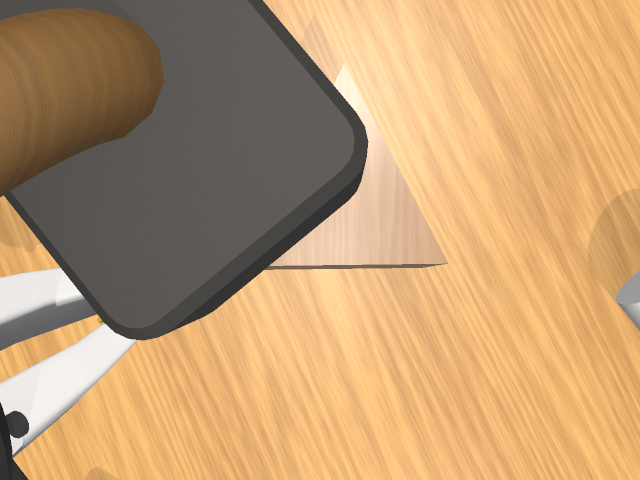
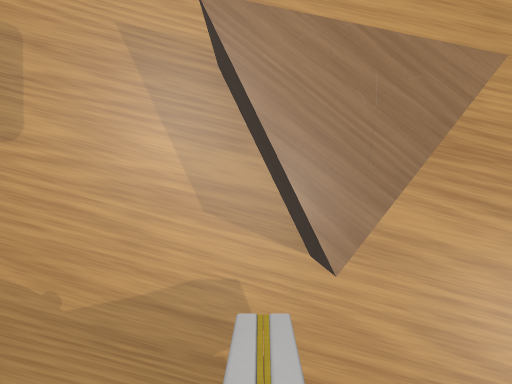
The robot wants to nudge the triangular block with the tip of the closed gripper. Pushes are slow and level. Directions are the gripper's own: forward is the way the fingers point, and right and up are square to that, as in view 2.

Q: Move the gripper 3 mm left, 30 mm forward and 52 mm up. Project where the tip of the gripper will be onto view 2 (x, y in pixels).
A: [252, 121]

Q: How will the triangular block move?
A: It slides, and turns clockwise by about 10° (seen from above).

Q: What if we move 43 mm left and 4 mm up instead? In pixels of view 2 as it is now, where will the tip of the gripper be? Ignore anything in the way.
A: [106, 327]

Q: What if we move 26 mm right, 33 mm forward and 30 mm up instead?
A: [344, 185]
